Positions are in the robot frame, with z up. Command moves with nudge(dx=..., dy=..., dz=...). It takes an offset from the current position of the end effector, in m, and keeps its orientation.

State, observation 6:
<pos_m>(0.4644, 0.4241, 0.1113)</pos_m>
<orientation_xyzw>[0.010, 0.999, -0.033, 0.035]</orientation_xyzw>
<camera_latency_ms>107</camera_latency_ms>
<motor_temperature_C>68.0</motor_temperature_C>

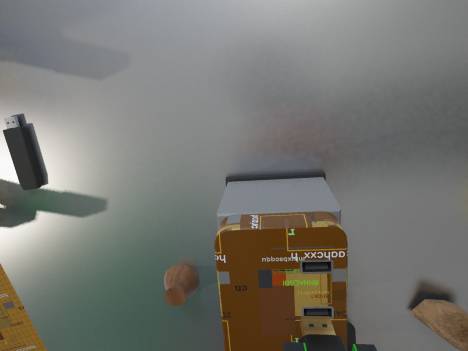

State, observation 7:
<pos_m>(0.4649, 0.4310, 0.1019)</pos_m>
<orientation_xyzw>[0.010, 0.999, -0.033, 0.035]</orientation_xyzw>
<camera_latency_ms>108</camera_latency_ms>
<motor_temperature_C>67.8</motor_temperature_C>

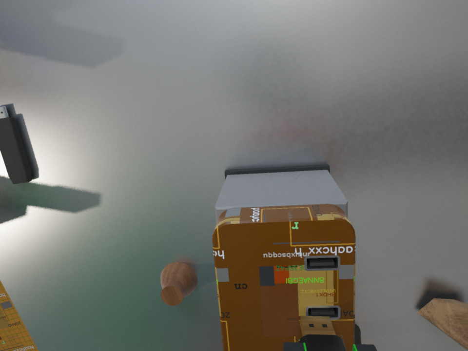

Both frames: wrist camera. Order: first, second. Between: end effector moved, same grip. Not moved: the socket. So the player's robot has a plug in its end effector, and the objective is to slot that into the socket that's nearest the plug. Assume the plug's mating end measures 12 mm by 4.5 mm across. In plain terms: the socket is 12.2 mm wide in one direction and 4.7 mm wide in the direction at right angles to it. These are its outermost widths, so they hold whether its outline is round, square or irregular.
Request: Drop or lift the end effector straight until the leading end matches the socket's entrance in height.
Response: nudge(dx=0.0000, dy=0.0000, dz=-0.0020)
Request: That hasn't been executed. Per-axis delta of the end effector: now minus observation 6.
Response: (0.0005, 0.0069, -0.0094)
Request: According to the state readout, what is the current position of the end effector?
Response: (0.4649, 0.4310, 0.1019)
